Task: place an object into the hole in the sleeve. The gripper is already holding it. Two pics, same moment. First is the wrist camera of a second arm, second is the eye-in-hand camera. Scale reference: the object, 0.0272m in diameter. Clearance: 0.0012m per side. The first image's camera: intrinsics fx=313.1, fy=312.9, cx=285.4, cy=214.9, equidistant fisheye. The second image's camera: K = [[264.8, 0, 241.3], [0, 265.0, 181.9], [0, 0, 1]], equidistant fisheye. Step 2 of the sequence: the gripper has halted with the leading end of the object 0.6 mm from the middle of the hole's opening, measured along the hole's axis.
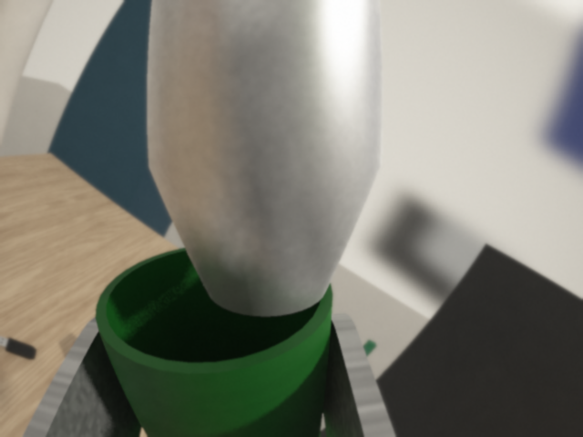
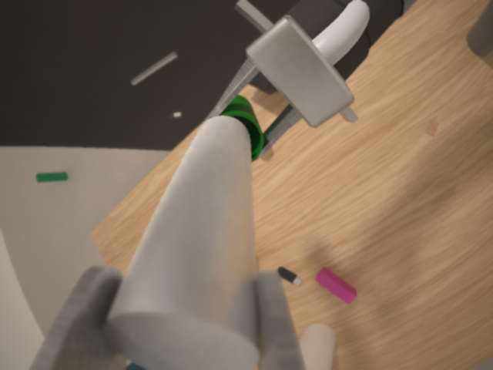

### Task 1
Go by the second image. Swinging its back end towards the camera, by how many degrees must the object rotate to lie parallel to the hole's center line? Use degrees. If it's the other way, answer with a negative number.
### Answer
1
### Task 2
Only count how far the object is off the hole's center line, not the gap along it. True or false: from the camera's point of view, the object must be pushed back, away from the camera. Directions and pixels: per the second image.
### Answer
True
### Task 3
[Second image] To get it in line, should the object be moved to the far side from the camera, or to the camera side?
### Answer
To the far side from the camera, 5.3 mm.
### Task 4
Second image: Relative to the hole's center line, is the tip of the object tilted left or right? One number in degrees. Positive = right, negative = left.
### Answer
3
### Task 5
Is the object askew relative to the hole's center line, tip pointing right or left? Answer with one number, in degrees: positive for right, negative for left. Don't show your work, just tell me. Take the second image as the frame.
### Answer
3
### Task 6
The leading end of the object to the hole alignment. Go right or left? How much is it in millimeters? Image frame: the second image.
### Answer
5.4 mm right
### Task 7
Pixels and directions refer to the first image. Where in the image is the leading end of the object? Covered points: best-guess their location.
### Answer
[266, 284]
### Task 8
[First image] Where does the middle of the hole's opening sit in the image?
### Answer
[211, 287]
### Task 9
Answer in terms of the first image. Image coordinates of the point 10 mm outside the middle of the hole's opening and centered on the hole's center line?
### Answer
[203, 217]
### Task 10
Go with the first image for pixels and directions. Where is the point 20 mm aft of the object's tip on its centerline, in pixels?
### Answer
[264, 128]
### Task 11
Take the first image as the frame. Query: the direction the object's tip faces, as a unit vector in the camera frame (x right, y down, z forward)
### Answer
[0.00, 0.97, 0.25]
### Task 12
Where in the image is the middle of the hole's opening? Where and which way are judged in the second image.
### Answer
[234, 141]
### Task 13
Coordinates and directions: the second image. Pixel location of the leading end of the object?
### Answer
[225, 132]
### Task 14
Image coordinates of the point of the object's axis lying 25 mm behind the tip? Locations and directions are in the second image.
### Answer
[221, 148]
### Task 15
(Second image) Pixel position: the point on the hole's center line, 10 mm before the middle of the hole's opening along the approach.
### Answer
[235, 147]
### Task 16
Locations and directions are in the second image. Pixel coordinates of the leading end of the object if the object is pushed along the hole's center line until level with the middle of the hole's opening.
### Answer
[225, 132]
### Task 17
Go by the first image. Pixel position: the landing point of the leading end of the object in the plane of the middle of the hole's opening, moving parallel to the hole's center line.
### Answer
[267, 288]
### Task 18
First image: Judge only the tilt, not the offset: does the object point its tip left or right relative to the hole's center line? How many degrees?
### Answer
1 deg left
